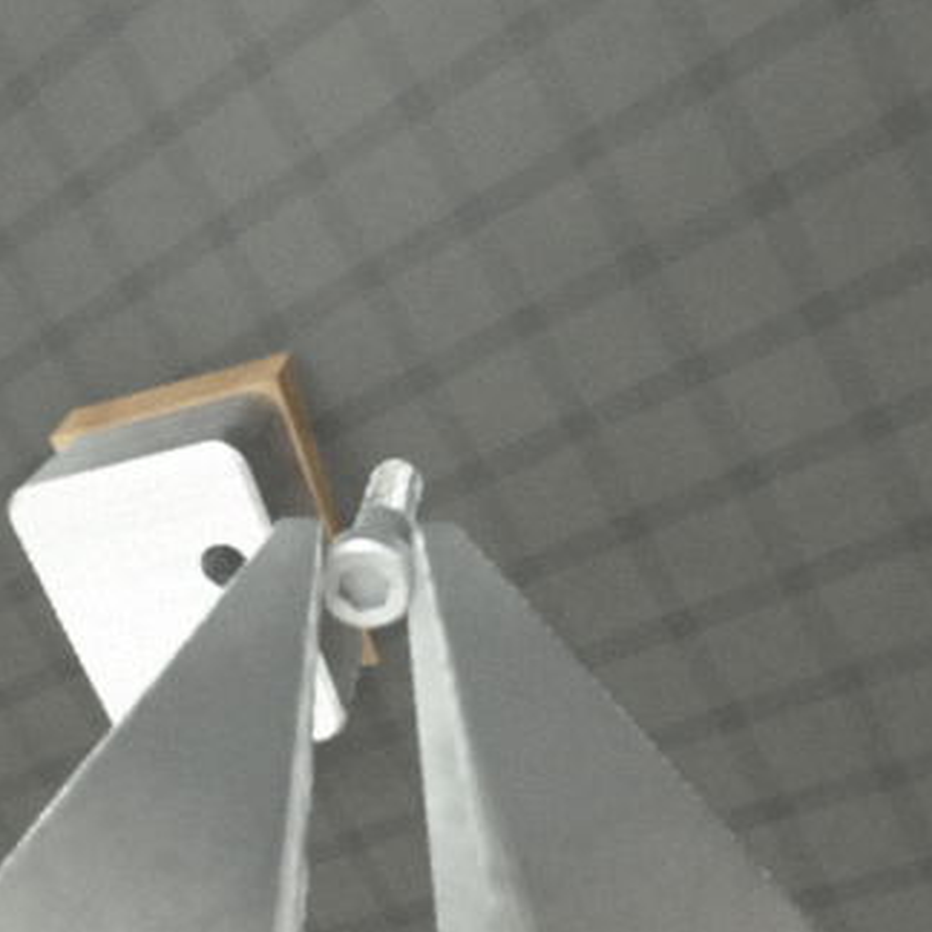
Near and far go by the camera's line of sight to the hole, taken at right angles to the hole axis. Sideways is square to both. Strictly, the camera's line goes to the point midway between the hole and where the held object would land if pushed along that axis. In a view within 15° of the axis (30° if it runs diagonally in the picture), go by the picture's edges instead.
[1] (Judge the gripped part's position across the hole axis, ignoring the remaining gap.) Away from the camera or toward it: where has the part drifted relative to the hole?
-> Toward it
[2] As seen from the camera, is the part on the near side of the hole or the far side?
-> near
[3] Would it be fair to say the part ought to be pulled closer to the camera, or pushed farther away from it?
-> pushed
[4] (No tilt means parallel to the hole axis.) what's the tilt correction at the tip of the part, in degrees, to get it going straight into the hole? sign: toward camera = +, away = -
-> +3.1°
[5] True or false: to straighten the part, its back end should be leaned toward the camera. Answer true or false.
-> false
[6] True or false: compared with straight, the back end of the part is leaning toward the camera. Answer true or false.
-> true
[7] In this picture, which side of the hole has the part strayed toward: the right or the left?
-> It has strayed toward the right.
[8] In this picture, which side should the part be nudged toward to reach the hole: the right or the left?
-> It should be nudged toward the left.
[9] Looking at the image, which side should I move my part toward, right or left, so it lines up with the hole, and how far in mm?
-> Left, 20.1 mm
